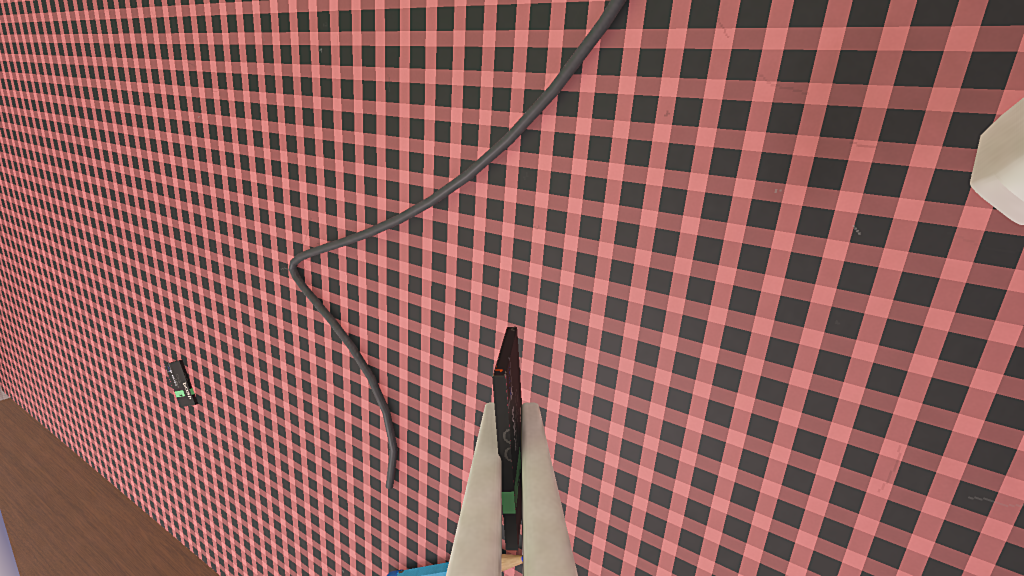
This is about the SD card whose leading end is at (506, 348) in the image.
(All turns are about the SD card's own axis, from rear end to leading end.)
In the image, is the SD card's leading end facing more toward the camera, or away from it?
Toward

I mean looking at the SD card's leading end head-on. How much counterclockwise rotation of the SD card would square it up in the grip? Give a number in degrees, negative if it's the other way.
5

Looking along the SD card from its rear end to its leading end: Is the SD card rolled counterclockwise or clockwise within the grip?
Counterclockwise

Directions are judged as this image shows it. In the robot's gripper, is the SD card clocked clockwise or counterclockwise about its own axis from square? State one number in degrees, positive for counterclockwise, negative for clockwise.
-5

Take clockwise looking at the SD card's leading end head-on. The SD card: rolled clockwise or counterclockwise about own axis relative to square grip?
Clockwise
